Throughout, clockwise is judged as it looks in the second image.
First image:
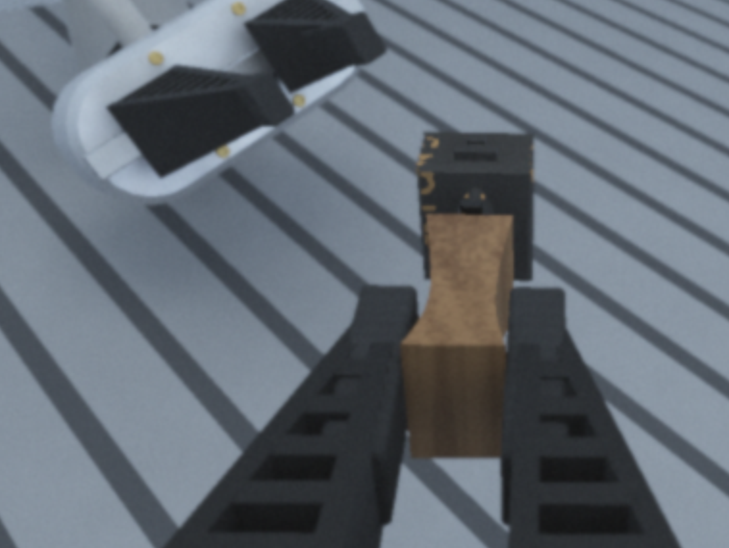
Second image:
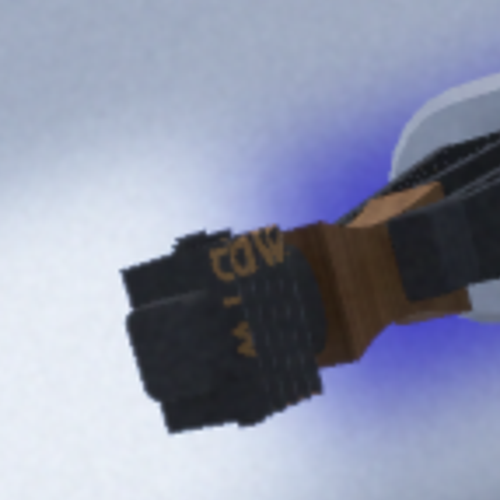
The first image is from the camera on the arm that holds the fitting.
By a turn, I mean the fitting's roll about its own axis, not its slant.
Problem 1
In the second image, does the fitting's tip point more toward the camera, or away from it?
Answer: Toward
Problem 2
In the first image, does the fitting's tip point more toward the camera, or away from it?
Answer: Away
